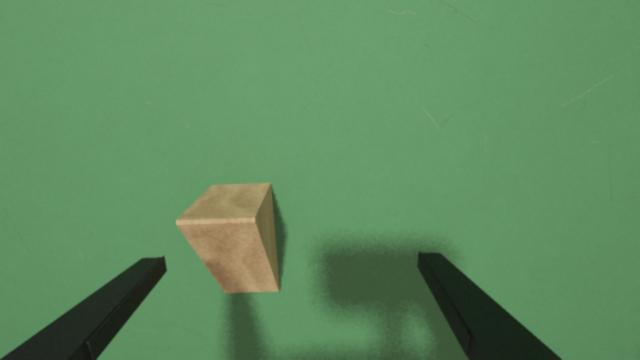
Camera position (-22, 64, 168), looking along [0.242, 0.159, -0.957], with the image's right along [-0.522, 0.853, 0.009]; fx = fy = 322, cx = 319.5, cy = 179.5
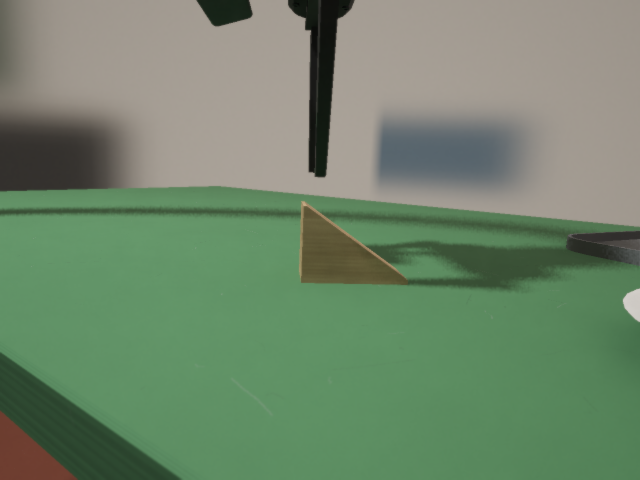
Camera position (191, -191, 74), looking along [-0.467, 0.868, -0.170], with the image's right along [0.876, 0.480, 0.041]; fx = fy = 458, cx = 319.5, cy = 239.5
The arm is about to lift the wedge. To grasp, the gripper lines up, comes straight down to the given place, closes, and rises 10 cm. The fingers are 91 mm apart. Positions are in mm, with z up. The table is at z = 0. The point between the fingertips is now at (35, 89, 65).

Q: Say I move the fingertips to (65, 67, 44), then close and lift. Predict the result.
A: The fingers miss it, and close on air.

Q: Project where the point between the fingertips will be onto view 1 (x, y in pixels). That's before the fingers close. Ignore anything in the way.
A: (218, 264)

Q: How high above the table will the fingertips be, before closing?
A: 44 mm

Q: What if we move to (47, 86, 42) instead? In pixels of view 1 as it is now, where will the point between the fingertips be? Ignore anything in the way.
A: (276, 250)

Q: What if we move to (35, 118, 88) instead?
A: (369, 345)

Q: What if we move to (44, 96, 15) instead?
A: (303, 230)

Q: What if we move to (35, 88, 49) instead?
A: (293, 240)

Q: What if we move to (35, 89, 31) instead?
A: (297, 222)

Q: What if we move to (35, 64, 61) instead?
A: (232, 224)

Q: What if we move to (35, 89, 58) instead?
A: (293, 251)
